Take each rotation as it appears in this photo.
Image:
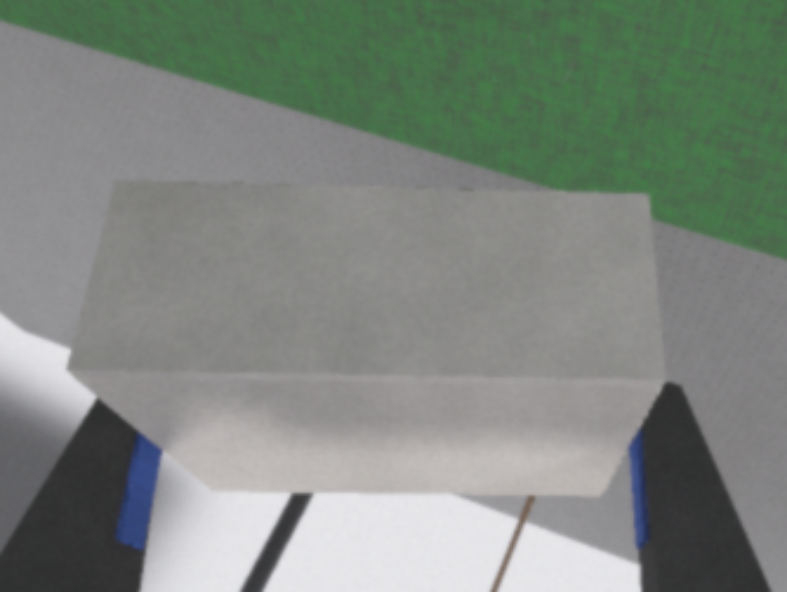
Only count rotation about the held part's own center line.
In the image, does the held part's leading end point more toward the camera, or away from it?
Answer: away

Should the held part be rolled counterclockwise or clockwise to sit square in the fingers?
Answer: counterclockwise
